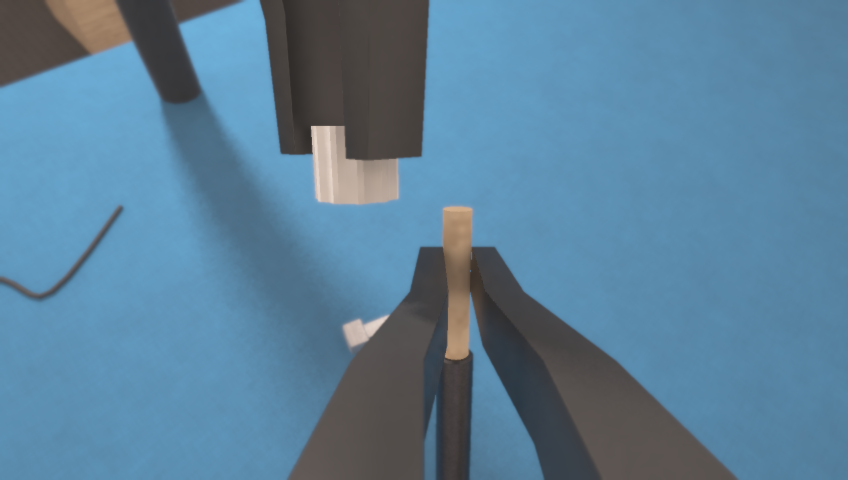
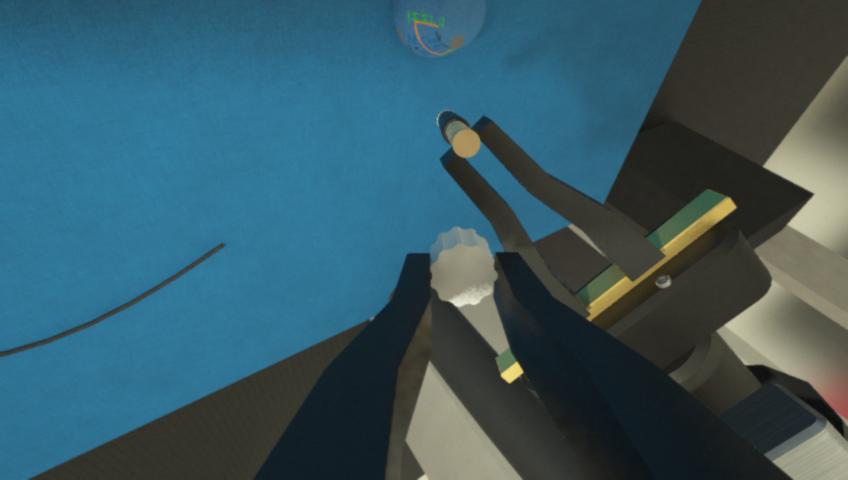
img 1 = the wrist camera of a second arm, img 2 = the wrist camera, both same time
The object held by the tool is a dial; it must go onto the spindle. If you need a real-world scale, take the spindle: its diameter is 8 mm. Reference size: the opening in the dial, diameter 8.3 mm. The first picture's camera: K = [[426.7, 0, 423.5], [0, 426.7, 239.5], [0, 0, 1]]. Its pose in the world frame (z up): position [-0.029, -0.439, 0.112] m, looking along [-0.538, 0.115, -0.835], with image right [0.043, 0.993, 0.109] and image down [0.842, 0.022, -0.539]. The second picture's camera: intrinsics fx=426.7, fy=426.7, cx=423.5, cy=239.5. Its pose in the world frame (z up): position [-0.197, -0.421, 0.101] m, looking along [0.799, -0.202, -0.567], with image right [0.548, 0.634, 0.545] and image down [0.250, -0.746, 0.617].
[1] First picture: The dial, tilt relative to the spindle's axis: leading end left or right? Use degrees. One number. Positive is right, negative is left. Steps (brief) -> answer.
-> Leading end at [358, 197]
10 mm back along its center line: [356, 151]
If it were straight, that would be at [356, 151]
The difference has a component of 0.0 px right
At about 4.7 px/mm, that's 0.0 / 4.7 = 0.0 mm
Its back end leans asin(0.0 / 10) = 0° that way
Final answer: 0

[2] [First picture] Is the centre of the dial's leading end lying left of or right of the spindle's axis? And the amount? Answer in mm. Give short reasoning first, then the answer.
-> Leading end at [358, 197], spindle at [457, 209]
Gap along the axis ≈ 6.6 mm
Pushed straight on, it lands at [359, 226]
Its miss has a component of 97.6 px left
Scale that way ≈ 4.03 px/mm
Offset = 97.6 / 4.03 = 24.2 mm
Final answer: left, 24.2 mm

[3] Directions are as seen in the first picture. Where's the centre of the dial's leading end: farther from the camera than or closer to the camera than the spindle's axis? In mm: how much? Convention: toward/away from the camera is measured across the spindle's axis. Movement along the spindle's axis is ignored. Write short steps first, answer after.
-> Leading end at [358, 197], spindle at [457, 209]
Gap along the axis ≈ 6.6 mm
Pushed straight on, it lands at [359, 226]
Its miss has a component of 16.8 px closer to the camera
Scale that way ≈ 0.8 px/mm
Offset = 16.8 / 0.8 = 21.0 mm
Final answer: closer, 21.0 mm
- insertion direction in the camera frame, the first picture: [0.00, 0.97, 0.25]
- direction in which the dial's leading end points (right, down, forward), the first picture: [0.00, 0.97, 0.25]
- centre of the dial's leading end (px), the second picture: [459, 255]
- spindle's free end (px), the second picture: [466, 143]
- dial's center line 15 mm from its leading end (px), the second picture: [463, 275]
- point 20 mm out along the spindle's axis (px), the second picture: [473, 152]
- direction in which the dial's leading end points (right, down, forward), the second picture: [0.01, -0.32, 0.95]
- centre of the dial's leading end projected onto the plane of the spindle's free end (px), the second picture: [457, 248]

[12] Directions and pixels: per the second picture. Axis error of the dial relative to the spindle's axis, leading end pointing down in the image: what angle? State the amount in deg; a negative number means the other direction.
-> 0

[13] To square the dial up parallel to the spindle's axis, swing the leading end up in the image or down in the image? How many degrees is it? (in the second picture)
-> 0°
